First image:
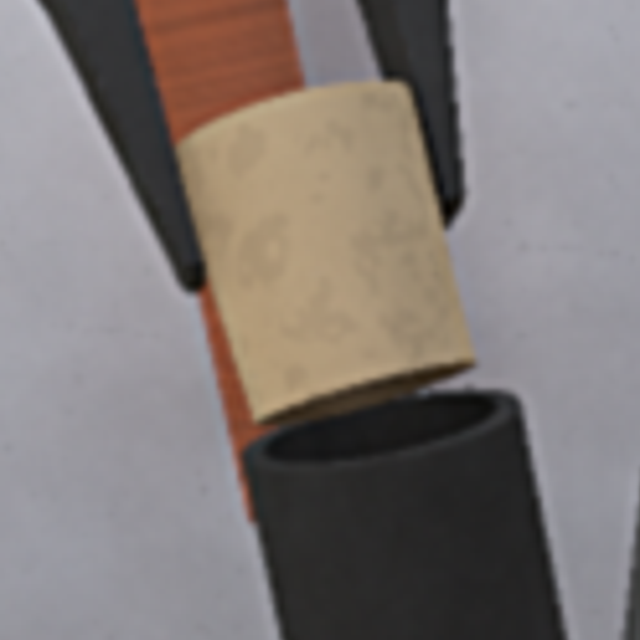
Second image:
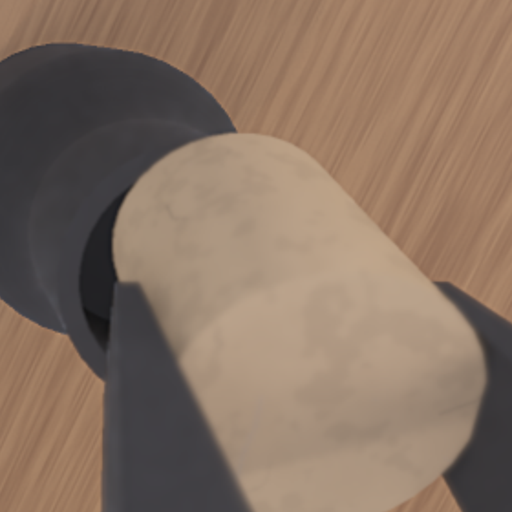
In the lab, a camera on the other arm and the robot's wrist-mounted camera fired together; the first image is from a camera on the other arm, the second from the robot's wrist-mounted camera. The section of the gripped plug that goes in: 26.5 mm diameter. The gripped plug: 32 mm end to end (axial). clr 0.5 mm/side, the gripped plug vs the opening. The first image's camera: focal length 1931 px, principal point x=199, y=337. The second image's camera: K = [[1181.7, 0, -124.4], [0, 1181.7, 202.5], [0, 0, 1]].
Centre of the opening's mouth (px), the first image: x=379, y=427
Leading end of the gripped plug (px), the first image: x=366, y=394
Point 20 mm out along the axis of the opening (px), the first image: x=344, y=257
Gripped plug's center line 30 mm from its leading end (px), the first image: x=293, y=141
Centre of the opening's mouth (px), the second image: x=196, y=280
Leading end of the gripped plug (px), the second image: x=226, y=236
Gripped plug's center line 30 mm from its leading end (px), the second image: x=315, y=398
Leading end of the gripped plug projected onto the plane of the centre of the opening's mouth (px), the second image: x=213, y=228
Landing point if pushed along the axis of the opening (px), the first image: x=375, y=440
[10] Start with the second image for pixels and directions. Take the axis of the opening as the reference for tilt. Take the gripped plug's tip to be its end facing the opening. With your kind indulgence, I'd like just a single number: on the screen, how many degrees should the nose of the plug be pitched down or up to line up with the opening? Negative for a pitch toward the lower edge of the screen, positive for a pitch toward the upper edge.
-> -18°
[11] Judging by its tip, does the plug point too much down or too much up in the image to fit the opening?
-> up
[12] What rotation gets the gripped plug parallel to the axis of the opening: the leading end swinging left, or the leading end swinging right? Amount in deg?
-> Right, 1°
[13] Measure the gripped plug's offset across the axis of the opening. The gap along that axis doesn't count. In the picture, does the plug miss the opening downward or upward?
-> It misses upward in the picture.
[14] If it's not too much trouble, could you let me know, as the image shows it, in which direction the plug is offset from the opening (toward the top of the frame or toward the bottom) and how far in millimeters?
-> Toward the top of the frame, 6.1 mm
